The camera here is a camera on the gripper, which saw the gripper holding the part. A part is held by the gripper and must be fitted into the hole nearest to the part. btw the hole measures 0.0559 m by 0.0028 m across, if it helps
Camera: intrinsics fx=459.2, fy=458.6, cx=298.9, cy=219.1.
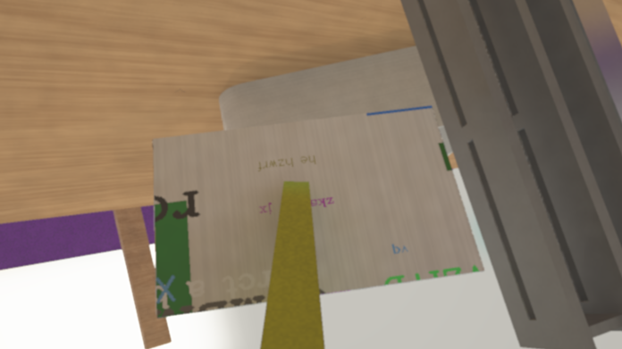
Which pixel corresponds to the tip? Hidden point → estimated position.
(455, 182)
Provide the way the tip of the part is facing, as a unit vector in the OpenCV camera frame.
[0.99, -0.13, 0.06]
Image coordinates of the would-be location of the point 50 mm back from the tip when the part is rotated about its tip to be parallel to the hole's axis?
(291, 222)
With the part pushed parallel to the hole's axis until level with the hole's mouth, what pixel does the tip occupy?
(491, 173)
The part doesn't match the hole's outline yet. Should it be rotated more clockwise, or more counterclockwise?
It should be rotated more clockwise.
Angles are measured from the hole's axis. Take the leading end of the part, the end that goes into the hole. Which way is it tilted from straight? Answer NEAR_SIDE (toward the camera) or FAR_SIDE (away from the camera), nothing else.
NEAR_SIDE
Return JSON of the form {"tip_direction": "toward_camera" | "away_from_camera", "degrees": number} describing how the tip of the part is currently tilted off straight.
{"tip_direction": "toward_camera", "degrees": 10}
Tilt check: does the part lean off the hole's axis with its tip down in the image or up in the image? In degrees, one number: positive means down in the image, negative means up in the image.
+7
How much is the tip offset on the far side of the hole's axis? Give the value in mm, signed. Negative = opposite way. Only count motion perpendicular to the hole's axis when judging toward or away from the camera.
-3.5
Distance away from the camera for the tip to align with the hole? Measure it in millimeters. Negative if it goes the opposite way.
+3.5
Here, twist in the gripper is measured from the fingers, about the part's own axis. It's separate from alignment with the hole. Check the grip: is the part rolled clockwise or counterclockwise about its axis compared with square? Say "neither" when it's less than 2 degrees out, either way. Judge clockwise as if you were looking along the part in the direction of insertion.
Clockwise
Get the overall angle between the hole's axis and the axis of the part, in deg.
12 degrees
